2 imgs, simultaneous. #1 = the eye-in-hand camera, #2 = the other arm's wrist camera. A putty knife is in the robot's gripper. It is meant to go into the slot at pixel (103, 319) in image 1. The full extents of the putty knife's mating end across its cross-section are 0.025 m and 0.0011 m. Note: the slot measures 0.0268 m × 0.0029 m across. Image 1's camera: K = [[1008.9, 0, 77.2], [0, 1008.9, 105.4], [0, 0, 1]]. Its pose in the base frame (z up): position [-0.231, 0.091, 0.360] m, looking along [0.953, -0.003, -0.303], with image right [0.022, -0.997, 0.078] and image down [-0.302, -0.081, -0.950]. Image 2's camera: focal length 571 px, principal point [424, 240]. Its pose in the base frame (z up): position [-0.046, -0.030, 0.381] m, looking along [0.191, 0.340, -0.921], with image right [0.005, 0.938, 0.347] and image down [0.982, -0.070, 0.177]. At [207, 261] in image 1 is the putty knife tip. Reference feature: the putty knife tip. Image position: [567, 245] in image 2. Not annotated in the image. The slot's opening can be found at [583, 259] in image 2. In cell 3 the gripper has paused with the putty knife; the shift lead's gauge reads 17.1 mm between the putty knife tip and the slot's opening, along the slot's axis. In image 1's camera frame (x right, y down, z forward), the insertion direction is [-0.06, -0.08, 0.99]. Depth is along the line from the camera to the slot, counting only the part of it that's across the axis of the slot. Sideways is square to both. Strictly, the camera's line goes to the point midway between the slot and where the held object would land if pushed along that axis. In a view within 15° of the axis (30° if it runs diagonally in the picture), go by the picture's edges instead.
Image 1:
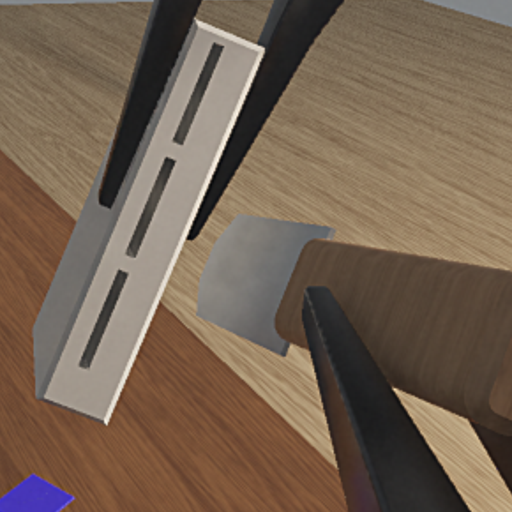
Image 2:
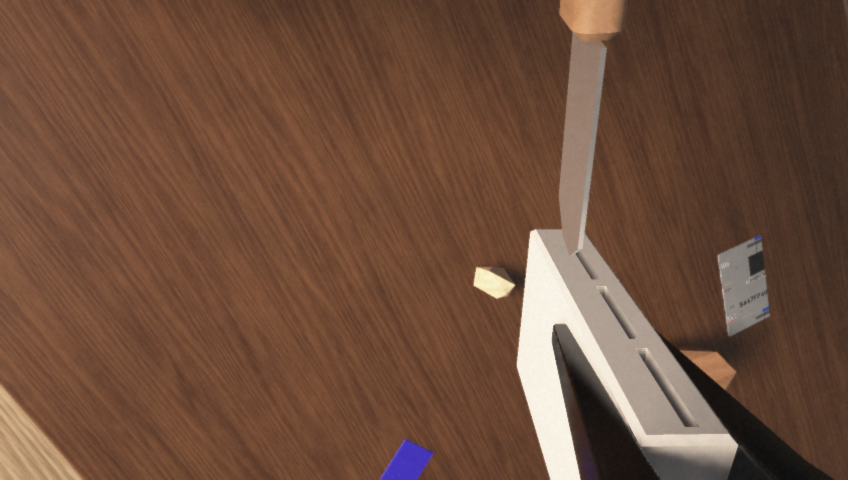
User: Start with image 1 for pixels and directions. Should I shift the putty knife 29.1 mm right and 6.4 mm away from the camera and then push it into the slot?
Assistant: Not yet. That move goes the wrong way. Swing the putty knife's tail end 11° left and 3° away from the camera, pivoting on its tip. Turn it 3° counterclockwise, as seen from its tail end. Shift the putty knife 29.1 mm left and 6.4 mm away from the camera. Then push it straight in.
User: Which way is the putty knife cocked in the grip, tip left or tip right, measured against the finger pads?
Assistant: left
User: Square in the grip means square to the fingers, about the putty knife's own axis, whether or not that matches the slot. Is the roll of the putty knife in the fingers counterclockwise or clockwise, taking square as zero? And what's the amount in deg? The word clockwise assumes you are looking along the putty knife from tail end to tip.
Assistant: clockwise, 24°
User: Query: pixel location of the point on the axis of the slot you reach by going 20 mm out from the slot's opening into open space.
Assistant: [110, 345]
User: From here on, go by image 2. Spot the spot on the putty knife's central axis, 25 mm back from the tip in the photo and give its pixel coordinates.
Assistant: [575, 160]
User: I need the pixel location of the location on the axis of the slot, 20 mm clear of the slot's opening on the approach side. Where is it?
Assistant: [592, 200]
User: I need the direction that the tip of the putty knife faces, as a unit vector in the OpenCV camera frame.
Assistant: [0.06, 0.82, 0.57]
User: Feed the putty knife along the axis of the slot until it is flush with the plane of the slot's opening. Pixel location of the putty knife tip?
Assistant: [559, 301]
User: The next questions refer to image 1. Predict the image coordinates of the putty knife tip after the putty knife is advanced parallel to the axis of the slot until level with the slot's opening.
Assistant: [195, 245]
